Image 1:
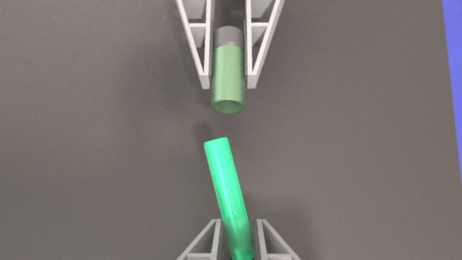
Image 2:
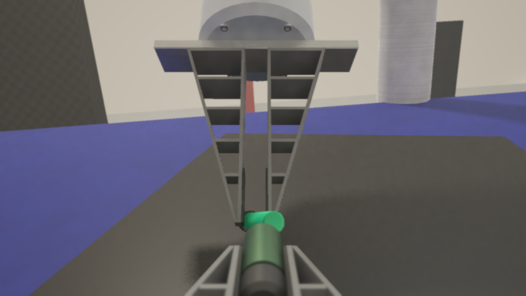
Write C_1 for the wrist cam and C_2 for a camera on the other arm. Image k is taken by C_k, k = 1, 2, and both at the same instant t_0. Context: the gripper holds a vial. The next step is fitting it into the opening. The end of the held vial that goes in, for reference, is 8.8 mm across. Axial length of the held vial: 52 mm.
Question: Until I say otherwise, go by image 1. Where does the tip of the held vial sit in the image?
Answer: (215, 139)
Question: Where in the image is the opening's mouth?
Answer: (228, 107)
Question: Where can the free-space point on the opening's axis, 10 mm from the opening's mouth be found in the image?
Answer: (227, 132)
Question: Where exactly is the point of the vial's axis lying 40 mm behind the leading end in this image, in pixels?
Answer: (242, 247)
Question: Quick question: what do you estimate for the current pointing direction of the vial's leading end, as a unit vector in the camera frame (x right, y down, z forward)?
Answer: [-0.24, -0.97, -0.02]
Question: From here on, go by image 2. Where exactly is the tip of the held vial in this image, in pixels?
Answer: (274, 222)
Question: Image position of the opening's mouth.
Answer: (263, 239)
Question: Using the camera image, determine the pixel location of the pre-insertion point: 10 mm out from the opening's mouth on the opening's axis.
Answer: (263, 226)
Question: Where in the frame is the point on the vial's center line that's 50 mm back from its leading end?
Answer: (248, 221)
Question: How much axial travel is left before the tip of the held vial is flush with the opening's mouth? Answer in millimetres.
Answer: 13 mm
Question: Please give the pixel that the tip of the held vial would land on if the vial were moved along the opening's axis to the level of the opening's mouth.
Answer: (275, 239)
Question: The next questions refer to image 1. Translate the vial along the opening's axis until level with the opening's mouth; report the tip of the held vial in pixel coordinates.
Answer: (216, 107)
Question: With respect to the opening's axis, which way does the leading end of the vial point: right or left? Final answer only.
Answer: left
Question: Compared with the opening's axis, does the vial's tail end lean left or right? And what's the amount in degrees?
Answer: right, 15°
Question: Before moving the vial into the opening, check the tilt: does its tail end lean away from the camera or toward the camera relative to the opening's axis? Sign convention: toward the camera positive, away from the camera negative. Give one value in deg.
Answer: -24
